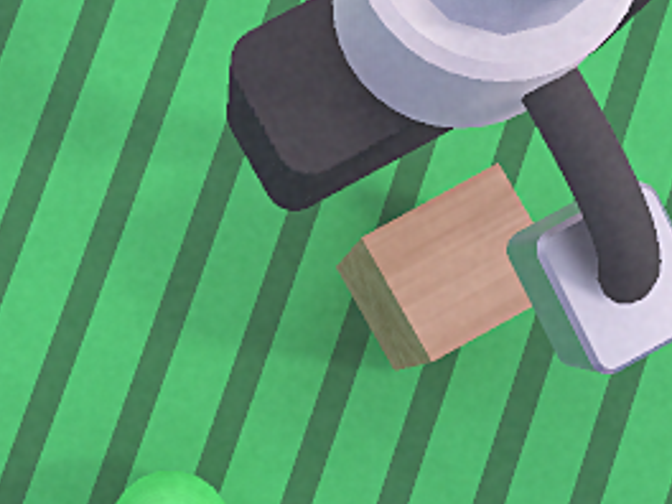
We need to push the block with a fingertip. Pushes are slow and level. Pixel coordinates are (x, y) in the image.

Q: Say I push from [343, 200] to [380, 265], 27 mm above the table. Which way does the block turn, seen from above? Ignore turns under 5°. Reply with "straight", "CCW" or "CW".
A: CCW
